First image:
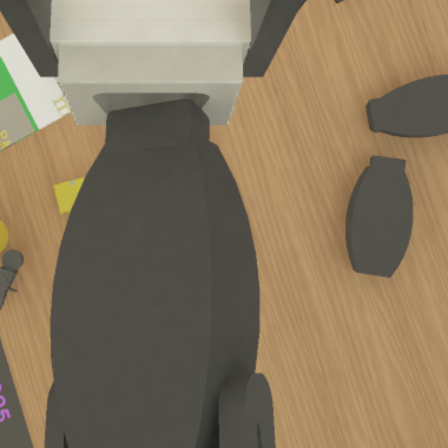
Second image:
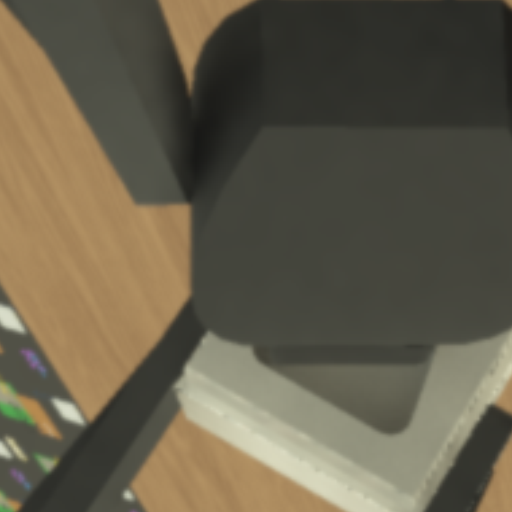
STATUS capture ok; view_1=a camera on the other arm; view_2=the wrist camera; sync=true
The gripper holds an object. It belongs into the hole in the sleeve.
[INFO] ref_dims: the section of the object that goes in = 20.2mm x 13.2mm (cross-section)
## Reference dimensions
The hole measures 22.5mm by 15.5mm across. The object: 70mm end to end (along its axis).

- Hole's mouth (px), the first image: (151, 106)
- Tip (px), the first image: (162, 114)
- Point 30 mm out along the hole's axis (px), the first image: (150, 258)
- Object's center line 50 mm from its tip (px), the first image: (152, 372)
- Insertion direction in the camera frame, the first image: [0.00, -0.97, 0.24]
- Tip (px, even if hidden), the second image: (349, 316)
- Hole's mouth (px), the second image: (352, 347)
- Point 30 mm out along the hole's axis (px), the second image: (354, 265)
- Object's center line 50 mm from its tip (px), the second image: (370, 160)
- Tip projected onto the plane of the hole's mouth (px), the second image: (349, 317)
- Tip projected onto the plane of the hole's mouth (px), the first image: (162, 111)
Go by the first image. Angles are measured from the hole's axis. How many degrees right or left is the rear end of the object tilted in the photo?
2° left.
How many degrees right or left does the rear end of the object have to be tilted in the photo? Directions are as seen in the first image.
2° right.
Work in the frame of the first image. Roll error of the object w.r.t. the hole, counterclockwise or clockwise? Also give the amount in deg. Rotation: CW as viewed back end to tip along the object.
Counterclockwise, 32°
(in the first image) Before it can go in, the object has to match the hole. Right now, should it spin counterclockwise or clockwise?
clockwise
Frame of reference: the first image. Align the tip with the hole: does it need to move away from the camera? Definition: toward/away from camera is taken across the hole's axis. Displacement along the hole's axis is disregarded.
No
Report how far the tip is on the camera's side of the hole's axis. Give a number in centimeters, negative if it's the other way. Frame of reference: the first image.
-0.3
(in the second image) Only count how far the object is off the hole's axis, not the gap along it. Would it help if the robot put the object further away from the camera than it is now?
No
